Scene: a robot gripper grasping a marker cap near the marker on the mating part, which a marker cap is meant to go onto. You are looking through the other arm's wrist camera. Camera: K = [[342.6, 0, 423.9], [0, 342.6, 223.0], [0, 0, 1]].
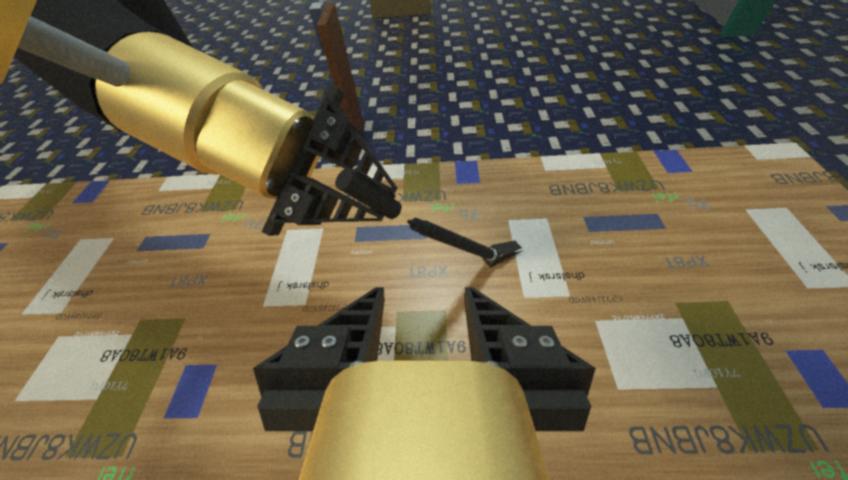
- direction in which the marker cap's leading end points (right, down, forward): [0.53, 0.35, 0.77]
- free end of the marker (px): x=408, y=221
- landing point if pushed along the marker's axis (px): x=402, y=213
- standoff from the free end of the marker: 8 mm
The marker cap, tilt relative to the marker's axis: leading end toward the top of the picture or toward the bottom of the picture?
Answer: down
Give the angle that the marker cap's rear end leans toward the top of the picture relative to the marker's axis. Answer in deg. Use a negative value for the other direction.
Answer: 7
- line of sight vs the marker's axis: 42 degrees
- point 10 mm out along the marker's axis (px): x=397, y=217
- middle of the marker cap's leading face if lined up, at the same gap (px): x=400, y=218
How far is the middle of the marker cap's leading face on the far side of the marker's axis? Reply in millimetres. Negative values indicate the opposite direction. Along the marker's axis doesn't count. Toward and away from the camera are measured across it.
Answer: 7
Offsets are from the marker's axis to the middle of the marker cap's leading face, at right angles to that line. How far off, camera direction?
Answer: 7 mm too far from the camera.
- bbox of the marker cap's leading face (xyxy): [386, 201, 402, 219]
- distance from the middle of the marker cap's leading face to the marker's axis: 8 mm
